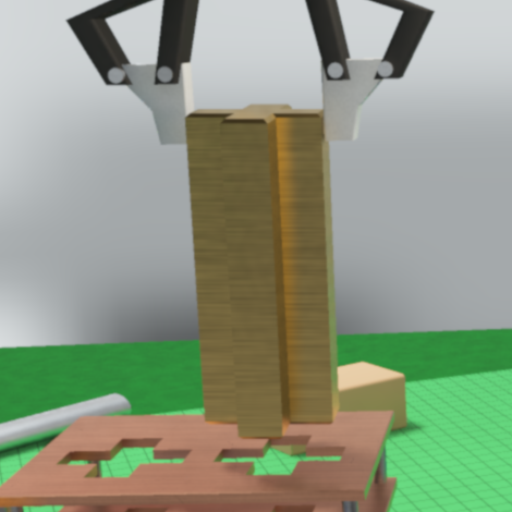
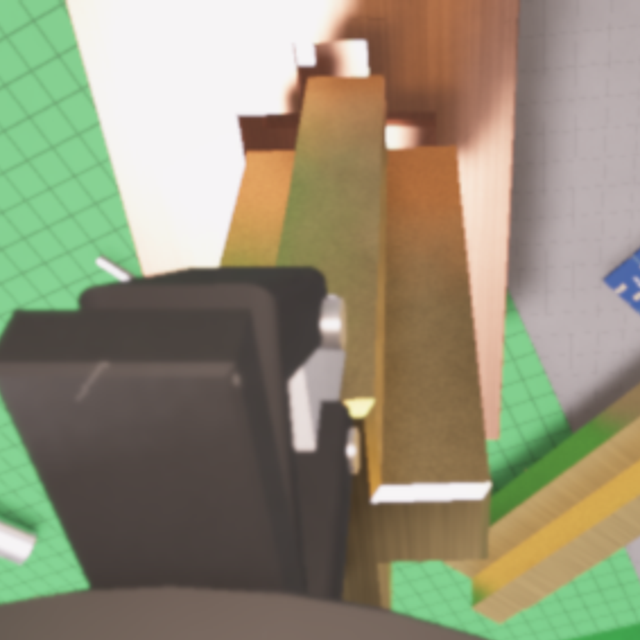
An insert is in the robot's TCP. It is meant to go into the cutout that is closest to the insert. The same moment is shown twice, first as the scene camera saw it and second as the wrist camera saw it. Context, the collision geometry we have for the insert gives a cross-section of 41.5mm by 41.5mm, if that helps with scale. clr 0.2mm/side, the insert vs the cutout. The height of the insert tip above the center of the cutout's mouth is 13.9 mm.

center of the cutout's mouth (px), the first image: [280, 454]
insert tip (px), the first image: [273, 418]
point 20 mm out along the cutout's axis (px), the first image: [276, 396]
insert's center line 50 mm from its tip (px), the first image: [265, 269]
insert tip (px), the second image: [354, 180]
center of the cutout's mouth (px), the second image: [338, 146]
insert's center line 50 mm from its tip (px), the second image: [345, 318]
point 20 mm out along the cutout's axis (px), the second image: [328, 192]
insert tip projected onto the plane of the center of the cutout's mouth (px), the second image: [360, 149]
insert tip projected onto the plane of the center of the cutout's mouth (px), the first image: [275, 458]
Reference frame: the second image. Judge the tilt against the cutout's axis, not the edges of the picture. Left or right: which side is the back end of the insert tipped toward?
Right
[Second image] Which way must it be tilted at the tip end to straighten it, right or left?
right
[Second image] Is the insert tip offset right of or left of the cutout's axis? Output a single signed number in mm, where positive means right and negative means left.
4.7
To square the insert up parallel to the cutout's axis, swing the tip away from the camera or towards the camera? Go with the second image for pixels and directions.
towards
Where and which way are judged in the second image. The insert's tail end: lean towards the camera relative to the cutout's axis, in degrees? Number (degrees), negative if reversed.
2
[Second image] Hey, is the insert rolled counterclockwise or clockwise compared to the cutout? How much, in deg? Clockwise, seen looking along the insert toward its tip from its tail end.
0°
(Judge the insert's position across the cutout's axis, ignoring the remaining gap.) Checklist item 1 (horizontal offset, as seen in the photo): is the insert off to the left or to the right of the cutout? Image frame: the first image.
Left
